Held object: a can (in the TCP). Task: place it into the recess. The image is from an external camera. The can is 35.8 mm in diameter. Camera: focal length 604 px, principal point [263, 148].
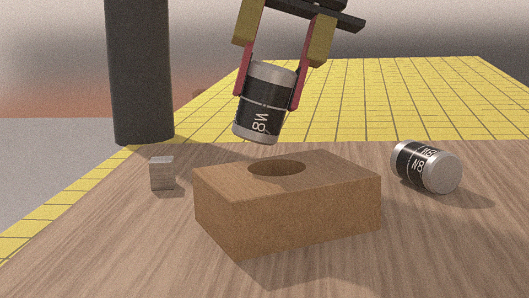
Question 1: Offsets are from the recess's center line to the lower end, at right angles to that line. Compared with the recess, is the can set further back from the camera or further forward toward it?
Further back
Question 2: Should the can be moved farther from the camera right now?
No
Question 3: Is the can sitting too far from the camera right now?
Yes
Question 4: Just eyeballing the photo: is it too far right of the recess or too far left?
It's too far left.
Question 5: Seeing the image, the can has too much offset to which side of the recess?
The left
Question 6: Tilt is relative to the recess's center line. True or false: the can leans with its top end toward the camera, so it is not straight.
False
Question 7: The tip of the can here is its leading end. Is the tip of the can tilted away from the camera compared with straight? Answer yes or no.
no
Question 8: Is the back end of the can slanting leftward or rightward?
It slants rightward.
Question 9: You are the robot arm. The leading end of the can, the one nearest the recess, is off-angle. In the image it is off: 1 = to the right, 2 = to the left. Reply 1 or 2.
2
